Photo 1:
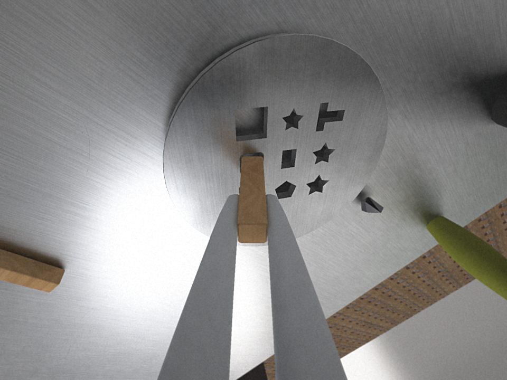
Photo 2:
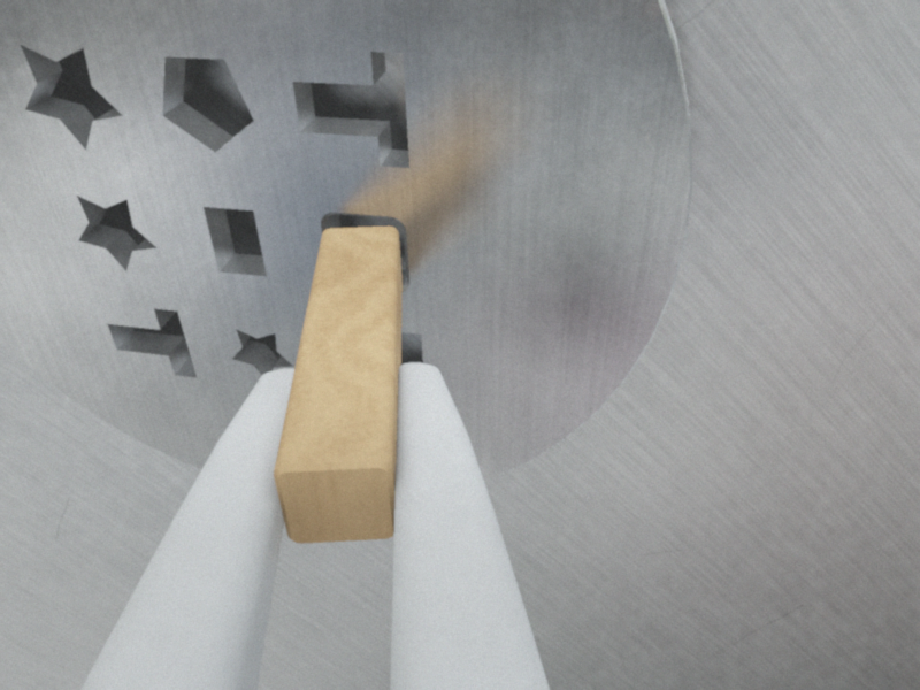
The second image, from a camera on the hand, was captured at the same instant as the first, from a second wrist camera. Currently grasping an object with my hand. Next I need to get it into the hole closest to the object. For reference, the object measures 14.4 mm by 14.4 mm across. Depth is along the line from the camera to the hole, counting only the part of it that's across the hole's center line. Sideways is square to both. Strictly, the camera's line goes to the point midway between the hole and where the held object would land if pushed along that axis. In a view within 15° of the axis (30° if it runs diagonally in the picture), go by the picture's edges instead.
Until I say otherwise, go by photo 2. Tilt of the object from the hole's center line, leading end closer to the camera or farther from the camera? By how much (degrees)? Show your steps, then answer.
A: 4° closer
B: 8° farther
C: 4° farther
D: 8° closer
Leading end at [363, 259]
50 mm back along its center line: [344, 438]
If it were straight, that would be at [257, 438]
The difference has a component of 34.0 px closer to the camera
At about 4.77 px/mm, that's 34.0 / 4.77 = 7.1 mm
Its rear end leans asin(7.1 / 50) = 8° that way, so its leading end points farther from the camera
So: B

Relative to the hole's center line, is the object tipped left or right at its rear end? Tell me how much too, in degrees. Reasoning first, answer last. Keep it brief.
Leading end at [363, 259]
50 mm back along its center line: [344, 438]
If it were straight, that would be at [257, 438]
The difference has a component of 74.2 px right
At about 7.23 px/mm, that's 74.2 / 7.23 = 10.3 mm
Its rear end leans asin(10.3 / 50) = 12° that way, so its leading end points left
So: 12° right

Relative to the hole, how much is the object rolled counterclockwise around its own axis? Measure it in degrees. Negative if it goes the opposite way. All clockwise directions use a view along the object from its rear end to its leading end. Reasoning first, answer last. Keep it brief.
Across its leading end, its midline runs from [329, 260] to [397, 258]
Matched to the hole, that would run from [329, 260] to [397, 258]
So it's rolled about 0°
So: 0
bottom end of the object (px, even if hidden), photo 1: [252, 165]
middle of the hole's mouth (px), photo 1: [251, 164]
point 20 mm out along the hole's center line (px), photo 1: [259, 179]
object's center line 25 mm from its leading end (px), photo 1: [252, 187]
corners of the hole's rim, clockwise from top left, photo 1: [240, 155], [262, 152], [262, 171], [241, 174]
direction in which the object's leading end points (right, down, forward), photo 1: [0.00, -0.62, 0.78]
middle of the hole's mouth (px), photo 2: [365, 253]
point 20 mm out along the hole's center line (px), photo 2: [331, 311]
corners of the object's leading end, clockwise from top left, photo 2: [325, 230], [394, 227], [399, 286], [333, 289]
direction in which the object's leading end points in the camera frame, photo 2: [-0.05, -0.59, 0.81]
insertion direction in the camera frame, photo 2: [0.20, -0.59, 0.78]
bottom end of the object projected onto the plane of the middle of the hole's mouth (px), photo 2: [366, 254]
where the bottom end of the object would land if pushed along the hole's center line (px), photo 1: [251, 163]
